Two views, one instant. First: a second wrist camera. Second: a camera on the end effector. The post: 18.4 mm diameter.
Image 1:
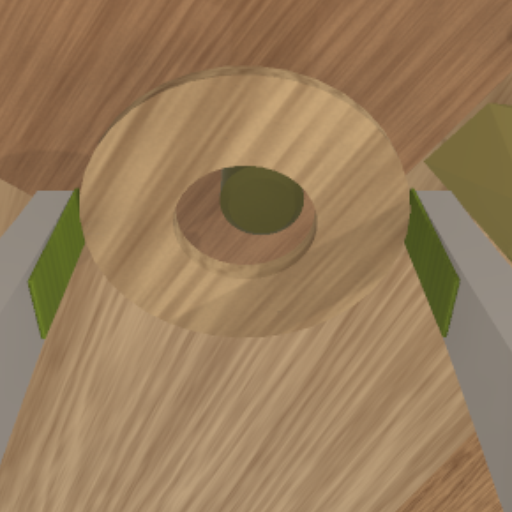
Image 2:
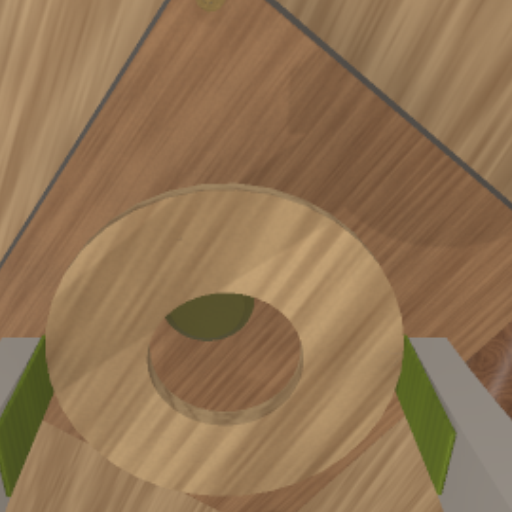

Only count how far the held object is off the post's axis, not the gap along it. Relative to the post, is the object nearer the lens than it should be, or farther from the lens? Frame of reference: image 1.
Nearer
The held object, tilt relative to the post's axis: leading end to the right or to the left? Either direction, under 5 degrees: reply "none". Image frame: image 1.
none
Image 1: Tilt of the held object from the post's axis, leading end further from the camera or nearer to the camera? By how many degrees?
2 degrees nearer
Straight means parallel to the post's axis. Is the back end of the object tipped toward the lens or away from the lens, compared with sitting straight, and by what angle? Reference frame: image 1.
Away from the lens, 2°
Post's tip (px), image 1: (262,206)
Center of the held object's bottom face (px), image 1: (245,212)
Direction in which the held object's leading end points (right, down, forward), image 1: [-0.01, -0.50, 0.86]
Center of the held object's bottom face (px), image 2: (225,350)
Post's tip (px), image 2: (206,306)
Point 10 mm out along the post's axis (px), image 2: (205,334)
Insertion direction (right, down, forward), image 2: [-0.01, -0.47, 0.88]
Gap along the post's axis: 8 mm
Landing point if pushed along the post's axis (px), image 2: (225,325)
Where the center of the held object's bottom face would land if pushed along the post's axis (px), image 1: (245,189)
